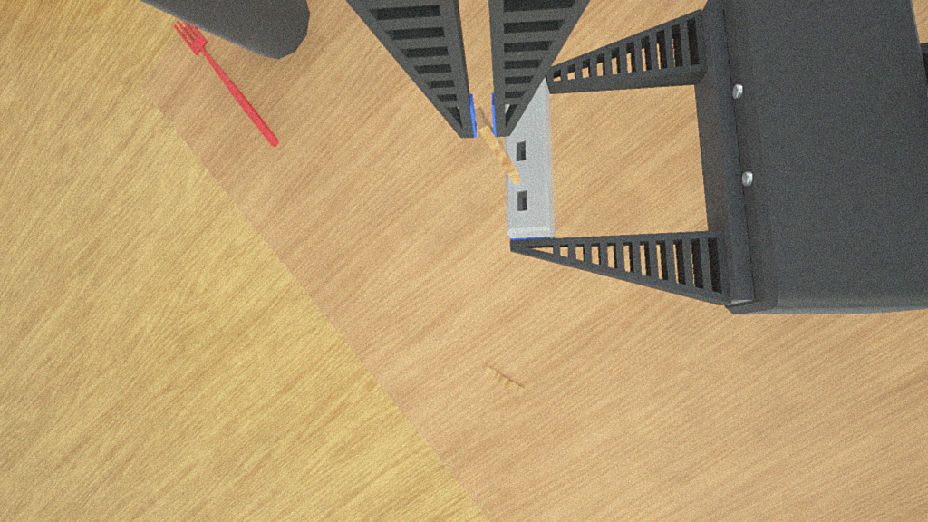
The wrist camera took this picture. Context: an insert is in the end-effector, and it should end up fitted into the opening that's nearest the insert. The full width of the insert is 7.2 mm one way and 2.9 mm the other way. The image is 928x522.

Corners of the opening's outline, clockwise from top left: [517, 191], [526, 190], [527, 210], [517, 211]
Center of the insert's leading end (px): [515, 174]
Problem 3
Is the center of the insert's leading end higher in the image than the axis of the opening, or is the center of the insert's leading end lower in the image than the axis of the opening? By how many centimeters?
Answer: Higher, 0.58 cm
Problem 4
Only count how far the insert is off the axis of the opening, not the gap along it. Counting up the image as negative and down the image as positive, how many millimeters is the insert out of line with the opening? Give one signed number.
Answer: -5.8 mm
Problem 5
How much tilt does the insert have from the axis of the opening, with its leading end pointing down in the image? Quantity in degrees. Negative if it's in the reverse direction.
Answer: 5
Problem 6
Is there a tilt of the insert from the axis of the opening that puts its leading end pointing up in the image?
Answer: No
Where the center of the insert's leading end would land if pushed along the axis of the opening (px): [522, 186]
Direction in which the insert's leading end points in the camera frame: [0.36, 0.25, 0.90]
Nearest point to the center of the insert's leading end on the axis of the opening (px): [514, 190]
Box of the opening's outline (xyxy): [517, 190, 527, 211]
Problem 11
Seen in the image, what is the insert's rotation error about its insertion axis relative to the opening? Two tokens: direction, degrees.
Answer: anticlockwise 20
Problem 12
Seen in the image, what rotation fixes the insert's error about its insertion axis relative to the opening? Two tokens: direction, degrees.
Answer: clockwise 20
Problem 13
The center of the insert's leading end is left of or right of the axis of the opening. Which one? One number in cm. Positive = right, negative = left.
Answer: 0.03
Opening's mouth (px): [522, 200]
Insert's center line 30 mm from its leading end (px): [489, 134]
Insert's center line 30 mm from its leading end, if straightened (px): [493, 142]
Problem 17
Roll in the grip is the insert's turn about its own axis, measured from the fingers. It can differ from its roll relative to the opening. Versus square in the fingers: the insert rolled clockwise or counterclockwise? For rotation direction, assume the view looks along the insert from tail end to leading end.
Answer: Counterclockwise
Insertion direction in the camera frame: [0.33, 0.16, 0.93]
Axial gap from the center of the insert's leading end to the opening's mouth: 1.36 cm
